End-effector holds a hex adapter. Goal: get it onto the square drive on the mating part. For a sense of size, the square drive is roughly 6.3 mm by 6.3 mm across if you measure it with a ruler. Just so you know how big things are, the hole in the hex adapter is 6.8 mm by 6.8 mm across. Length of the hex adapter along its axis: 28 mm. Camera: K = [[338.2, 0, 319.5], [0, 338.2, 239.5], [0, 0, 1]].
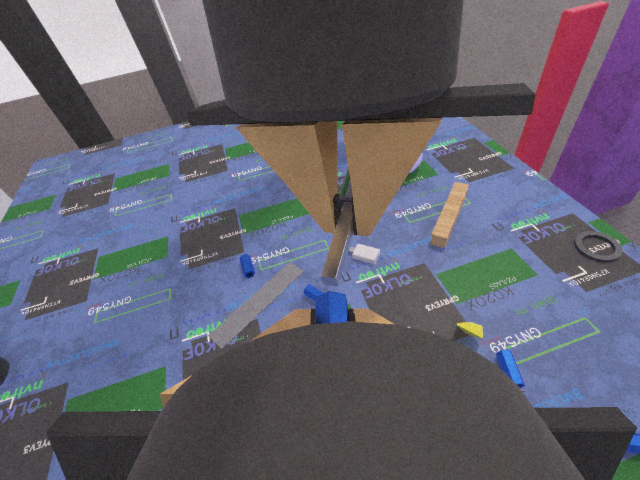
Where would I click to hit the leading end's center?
[331, 299]
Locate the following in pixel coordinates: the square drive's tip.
[329, 281]
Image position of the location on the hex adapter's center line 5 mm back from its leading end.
[332, 311]
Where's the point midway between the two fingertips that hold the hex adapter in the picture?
[331, 312]
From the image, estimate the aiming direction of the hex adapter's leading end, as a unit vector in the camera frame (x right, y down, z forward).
[-0.01, -0.78, 0.63]
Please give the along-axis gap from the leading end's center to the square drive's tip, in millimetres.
6.9 mm
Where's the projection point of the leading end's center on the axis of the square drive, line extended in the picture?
[324, 297]
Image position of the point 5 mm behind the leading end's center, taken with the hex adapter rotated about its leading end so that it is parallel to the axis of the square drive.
[328, 311]
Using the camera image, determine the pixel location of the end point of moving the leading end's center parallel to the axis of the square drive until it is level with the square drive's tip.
[336, 283]
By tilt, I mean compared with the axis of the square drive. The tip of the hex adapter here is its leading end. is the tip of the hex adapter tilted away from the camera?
yes
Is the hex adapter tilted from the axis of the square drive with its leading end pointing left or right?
left
